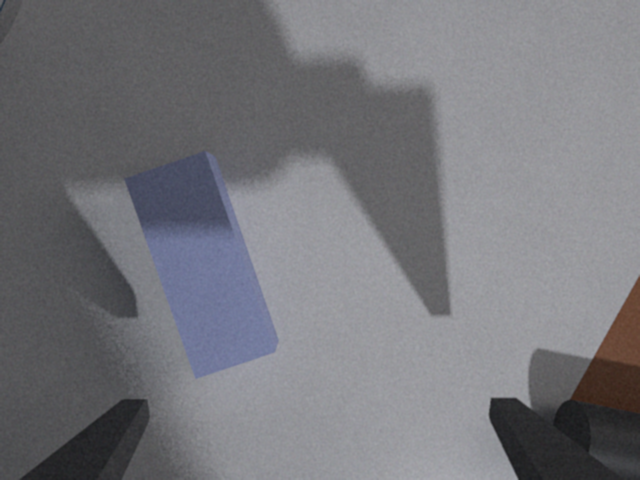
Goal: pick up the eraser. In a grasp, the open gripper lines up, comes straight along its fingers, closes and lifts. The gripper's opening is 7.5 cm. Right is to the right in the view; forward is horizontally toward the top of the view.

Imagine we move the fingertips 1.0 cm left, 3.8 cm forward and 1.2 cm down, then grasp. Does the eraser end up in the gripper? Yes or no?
Yes

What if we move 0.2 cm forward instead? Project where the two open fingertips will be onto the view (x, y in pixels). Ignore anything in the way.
(148, 397) and (489, 396)

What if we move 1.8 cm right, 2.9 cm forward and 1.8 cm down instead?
(244, 267) and (537, 266)

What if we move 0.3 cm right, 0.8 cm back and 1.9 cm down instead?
(188, 409) and (474, 408)
